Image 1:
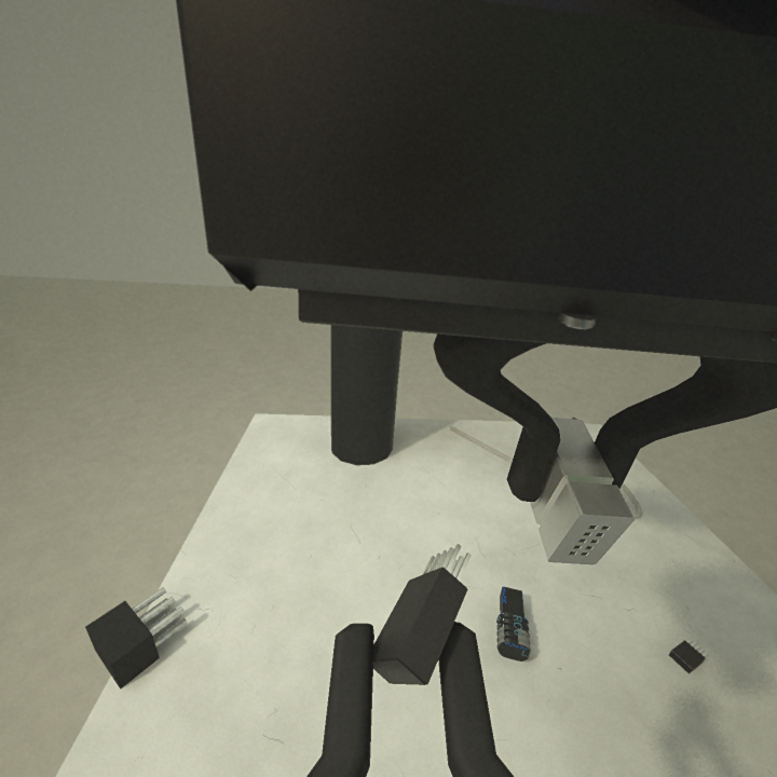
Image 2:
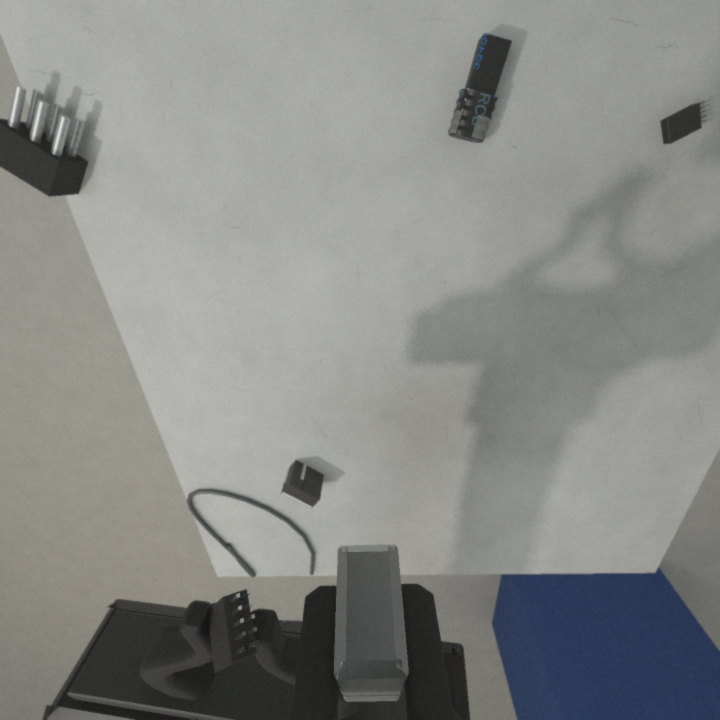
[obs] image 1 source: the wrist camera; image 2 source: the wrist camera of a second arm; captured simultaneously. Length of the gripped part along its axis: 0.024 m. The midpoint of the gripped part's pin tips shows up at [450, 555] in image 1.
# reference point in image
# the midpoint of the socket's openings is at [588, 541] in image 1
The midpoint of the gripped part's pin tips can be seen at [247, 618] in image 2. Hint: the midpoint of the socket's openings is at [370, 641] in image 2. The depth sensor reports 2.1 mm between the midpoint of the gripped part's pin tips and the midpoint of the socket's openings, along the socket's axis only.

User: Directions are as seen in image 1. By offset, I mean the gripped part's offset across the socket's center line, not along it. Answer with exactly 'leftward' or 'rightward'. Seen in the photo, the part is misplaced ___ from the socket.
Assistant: leftward

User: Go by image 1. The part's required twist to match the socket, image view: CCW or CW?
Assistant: CCW

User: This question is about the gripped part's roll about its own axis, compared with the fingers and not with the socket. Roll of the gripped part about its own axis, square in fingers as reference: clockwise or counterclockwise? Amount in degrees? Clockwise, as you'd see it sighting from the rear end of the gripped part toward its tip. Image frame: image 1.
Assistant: 31° clockwise

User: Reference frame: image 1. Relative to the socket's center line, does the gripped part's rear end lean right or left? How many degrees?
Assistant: 28° left

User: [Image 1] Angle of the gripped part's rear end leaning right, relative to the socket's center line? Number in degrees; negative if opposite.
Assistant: -28

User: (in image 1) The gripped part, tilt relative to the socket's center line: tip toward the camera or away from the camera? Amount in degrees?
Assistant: 11° away

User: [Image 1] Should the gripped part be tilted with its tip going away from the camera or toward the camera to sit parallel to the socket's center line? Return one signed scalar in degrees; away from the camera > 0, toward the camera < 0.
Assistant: -11

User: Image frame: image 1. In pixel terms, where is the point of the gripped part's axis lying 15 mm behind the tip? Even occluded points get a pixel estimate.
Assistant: [417, 624]

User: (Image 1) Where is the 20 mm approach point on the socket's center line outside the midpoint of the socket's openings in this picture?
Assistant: [634, 654]

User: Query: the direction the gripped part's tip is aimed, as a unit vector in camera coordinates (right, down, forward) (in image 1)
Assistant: [0.51, -0.54, 0.67]

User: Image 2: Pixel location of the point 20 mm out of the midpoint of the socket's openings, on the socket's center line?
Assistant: [370, 660]

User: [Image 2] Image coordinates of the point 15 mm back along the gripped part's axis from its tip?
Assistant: [230, 630]

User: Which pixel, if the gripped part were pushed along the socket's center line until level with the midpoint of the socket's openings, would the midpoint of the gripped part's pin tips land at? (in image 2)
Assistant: [245, 615]

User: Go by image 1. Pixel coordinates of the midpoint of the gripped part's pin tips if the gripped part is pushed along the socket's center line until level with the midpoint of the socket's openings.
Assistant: [449, 546]
